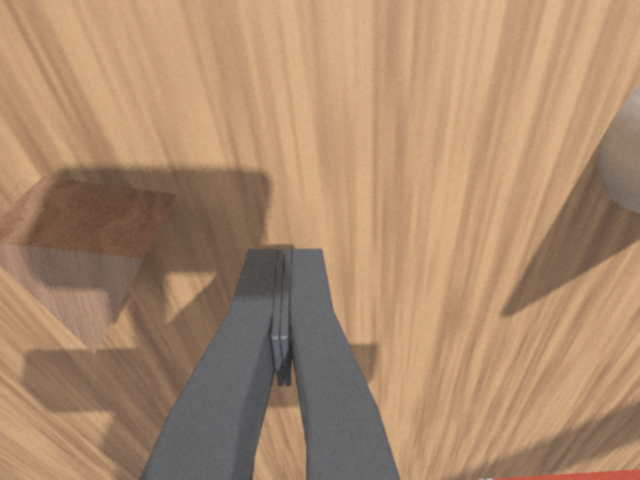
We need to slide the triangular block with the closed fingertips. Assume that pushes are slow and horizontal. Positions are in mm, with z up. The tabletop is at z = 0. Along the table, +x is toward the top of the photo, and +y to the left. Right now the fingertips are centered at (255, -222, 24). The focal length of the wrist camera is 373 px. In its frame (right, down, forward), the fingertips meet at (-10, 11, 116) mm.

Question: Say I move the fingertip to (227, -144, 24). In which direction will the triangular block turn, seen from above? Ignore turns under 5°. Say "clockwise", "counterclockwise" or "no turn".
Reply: clockwise

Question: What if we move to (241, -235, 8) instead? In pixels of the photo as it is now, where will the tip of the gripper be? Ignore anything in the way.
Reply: (328, 271)

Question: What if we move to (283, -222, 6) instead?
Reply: (283, 166)

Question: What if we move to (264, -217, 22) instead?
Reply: (268, 246)
